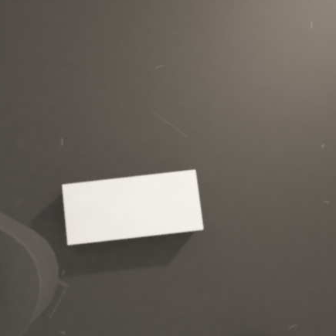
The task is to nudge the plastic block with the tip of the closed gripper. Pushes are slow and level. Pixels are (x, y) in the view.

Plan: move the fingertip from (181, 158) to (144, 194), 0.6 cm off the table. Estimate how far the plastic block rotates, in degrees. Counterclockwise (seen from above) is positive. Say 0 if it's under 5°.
-19
